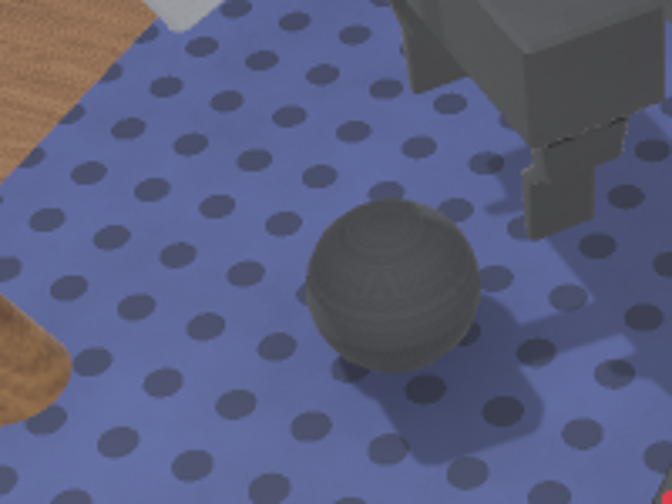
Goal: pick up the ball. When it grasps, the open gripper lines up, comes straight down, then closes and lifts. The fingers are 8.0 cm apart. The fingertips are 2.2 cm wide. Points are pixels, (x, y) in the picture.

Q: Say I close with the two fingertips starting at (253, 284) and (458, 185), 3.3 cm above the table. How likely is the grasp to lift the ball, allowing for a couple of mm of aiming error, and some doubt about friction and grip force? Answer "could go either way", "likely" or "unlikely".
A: could go either way
